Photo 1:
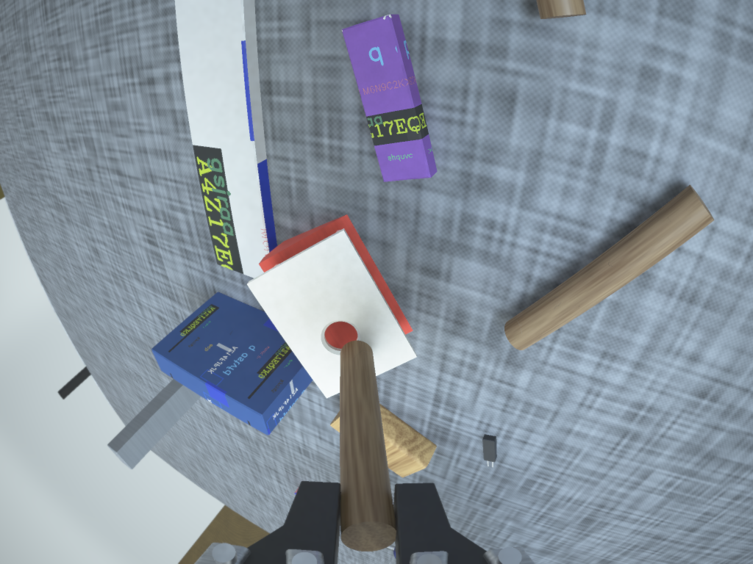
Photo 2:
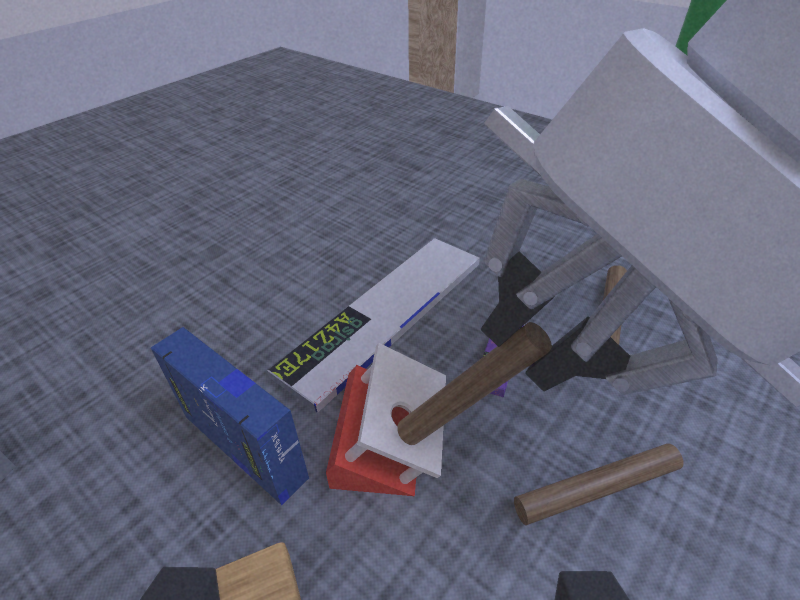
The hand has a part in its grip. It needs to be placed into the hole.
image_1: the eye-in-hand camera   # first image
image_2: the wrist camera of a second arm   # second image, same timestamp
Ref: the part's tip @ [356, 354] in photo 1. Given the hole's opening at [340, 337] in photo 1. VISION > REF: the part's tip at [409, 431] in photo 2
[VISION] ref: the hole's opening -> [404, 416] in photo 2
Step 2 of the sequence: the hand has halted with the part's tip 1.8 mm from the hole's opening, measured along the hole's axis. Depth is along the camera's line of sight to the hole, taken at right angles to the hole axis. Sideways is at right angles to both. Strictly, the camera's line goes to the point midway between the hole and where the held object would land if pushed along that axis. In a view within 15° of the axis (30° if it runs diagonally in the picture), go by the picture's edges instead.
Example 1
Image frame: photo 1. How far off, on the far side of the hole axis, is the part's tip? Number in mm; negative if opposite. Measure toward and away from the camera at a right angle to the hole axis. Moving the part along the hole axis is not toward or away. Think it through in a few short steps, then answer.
Photo 1: tip at [356, 354], hole at [340, 337]
Photo 2: tip at [409, 431], hole at [404, 416]
Let g be the gap along the axis, d the offset away from photo 1's camera, and s the offset to the right in photo 1
s ≈ 6.0 mm
In photo 1 it looks 5.5 mm out along the axis: 0.47 g + 0.88 d - 0.04 s = 5.5
In photo 2 it looks -2.7 mm out along the axis: 0.68 g - 0.73 d + 0.01 s = -2.7
Solving: g = 1.9 mm, d = 5.5 mm
Final answer: 5.5
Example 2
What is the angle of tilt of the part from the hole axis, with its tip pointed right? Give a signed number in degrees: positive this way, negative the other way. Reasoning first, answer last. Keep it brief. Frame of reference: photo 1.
Tip at [356, 354]
50 mm back along its center line: [362, 450]
If it were straight, that would be at [354, 450]
The difference has a component of 8.1 px right
At about 3.86 px/mm, that's 8.1 / 3.86 = 2.1 mm
Its back end leans asin(2.1 / 50) = 2° that way, so its tip points left
Final answer: -2
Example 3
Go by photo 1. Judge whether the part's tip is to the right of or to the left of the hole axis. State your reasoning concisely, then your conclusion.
Tip at [356, 354], hole at [340, 337]
Gap along the axis ≈ 1.8 mm
Pushed straight in, it lands at [356, 352]
Its miss has a component of 16.6 px right
Scale that way ≈ 2.77 px/mm
Offset = 16.6 / 2.77 = 6.0 mm
Final answer: Right
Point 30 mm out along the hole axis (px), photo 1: [336, 385]
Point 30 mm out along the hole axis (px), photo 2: [443, 382]
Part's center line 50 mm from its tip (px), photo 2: [484, 376]
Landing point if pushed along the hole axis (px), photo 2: [406, 433]
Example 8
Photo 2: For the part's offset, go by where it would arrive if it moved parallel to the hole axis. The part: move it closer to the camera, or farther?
Farther
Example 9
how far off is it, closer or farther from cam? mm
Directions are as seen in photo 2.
closer, 5.3 mm
